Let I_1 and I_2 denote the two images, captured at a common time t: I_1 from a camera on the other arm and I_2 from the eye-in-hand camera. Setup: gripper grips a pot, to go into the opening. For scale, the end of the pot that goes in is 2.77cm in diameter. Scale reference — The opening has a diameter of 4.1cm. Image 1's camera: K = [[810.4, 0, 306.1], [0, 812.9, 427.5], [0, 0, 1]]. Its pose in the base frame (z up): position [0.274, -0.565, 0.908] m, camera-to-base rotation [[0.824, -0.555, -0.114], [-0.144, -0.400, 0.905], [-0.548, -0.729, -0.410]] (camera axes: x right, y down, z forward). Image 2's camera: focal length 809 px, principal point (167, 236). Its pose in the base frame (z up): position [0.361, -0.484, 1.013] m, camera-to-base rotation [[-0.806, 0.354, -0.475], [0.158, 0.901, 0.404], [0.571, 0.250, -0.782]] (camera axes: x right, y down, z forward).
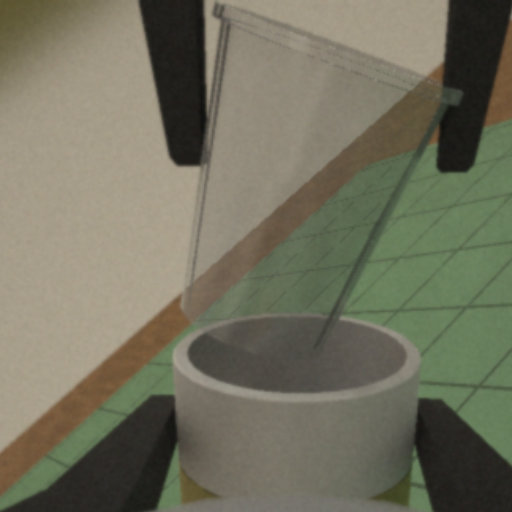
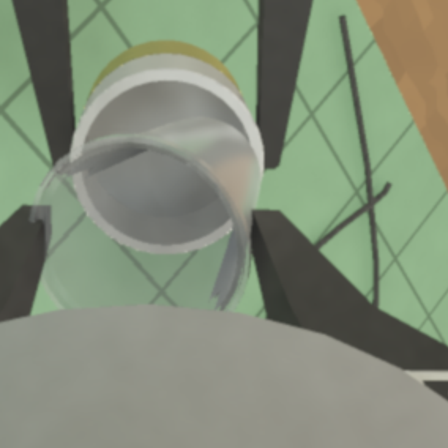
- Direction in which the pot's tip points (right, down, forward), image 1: [-0.31, 0.84, 0.43]
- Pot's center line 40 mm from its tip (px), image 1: (322, 105)
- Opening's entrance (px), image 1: (297, 350)
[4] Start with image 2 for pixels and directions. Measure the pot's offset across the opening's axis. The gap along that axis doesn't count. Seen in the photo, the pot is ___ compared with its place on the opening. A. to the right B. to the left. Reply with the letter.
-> A
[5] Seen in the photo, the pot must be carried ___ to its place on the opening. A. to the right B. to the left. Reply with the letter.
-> B
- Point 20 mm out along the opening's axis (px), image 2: (168, 193)
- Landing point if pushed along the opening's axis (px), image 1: (254, 347)
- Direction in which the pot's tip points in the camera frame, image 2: [0.29, -0.34, 0.90]
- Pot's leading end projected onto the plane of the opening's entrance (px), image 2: (201, 169)
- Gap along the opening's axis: 4.6 mm
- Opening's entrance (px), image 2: (167, 165)
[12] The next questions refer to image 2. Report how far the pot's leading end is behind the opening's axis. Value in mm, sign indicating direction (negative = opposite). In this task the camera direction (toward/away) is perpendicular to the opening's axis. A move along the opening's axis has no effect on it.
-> 1.8
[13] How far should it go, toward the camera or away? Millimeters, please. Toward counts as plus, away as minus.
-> +1.8 mm
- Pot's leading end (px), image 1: (253, 324)
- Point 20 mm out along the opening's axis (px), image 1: (298, 243)
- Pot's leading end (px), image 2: (202, 175)
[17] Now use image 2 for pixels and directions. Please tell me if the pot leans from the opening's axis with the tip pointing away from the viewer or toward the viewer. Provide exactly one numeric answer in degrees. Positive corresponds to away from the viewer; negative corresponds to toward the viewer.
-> 3
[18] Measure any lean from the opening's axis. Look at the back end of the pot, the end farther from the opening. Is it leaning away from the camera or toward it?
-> Toward it
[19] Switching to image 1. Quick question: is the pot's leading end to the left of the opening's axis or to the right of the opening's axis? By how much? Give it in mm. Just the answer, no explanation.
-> Left, 8.1 mm
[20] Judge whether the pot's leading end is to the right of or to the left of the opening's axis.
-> Left
